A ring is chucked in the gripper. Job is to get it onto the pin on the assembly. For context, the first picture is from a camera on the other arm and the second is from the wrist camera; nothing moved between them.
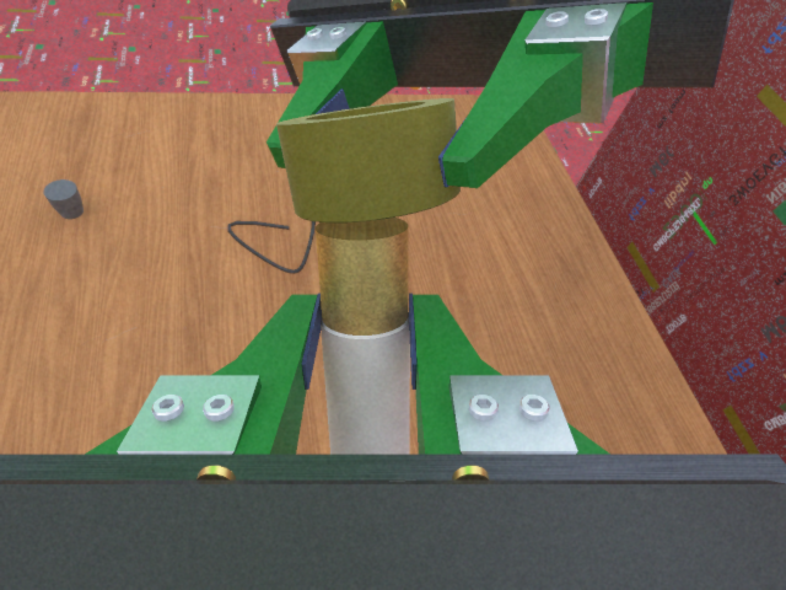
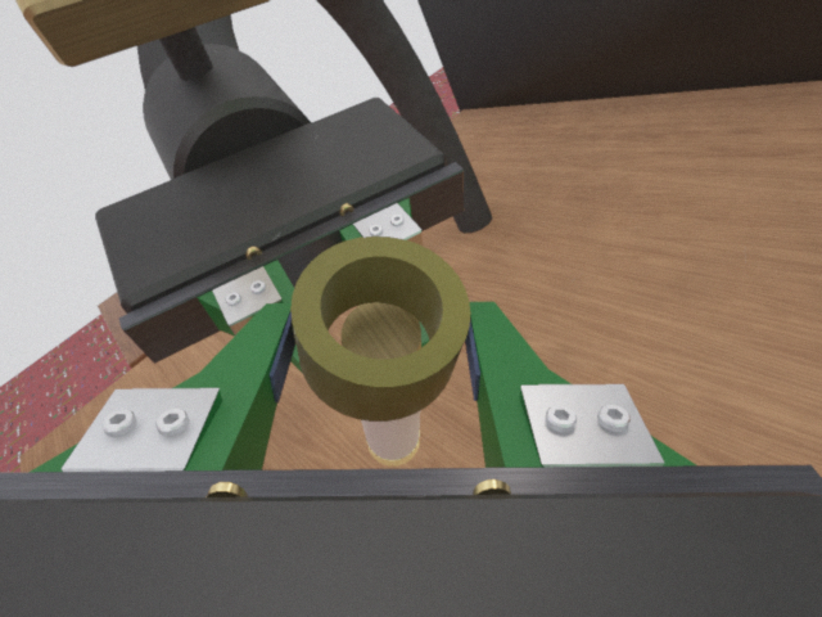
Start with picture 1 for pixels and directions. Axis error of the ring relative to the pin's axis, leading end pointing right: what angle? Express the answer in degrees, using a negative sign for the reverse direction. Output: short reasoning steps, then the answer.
Leading end at x=377, y=199
10 mm back along its center line: x=371, y=153
If it were straight, that would be at x=376, y=153
The difference has a component of 5.3 px left
At about 4.58 px/mm, that's 5.3 / 4.58 = 1.2 mm
Its back end leans asin(1.2 / 10) = 7° that way, so its leading end points right
Answer: 7
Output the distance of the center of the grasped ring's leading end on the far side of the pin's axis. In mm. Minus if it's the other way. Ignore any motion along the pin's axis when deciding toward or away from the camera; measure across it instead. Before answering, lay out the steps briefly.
Picture 1: leading end at x=377, y=199, pin at x=362, y=226
Picture 2: leading end at x=378, y=347, pin at x=381, y=333
Let g be the gap along the axis, d the offset away from picture 1's camera, and s the offset to the right in picture 1
s ≈ 3.7 mm
In picture 1 it looks 6.0 mm out along the axis: 0.96 g + 0.28 d = 6.0
In picture 2 it looks -3.2 mm out along the axis: 0.46 g - 0.8 d - 0.4 s = -3.2
Solving: g = 4.8 mm, d = 4.9 mm
Answer: 4.9
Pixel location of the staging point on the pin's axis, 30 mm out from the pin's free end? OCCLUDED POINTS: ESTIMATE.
x=356, y=77
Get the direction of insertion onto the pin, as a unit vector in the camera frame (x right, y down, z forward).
[0.01, 0.91, 0.41]
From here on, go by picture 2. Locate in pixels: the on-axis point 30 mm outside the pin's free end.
x=373, y=267
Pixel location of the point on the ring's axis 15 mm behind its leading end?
x=381, y=314
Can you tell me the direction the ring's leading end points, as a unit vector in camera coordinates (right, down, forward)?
[-0.10, 0.54, 0.84]
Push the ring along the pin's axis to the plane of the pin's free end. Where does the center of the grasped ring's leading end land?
x=379, y=355
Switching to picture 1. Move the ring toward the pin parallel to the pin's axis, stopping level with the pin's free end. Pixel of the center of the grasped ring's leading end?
x=378, y=219
